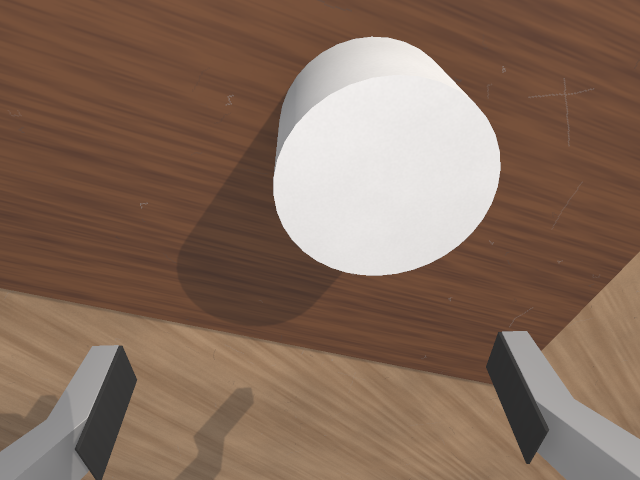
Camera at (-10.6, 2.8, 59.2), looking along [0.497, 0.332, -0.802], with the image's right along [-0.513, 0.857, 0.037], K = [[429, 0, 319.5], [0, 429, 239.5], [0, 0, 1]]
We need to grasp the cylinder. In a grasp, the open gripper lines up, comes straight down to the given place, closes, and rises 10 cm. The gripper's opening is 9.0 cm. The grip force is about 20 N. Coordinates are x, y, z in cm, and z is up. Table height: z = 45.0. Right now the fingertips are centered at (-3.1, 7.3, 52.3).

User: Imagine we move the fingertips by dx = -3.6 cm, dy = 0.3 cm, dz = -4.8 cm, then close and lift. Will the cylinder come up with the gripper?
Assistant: Yes.

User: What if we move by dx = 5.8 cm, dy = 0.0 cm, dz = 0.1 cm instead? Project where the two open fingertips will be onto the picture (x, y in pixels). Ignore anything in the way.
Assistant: (75, 468) and (363, 456)

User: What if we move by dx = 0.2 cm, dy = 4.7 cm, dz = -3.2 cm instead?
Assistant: (294, 329) and (551, 320)

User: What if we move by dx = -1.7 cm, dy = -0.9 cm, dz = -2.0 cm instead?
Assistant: (138, 252) and (485, 242)

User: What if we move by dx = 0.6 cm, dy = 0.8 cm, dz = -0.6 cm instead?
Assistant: (159, 366) and (488, 354)
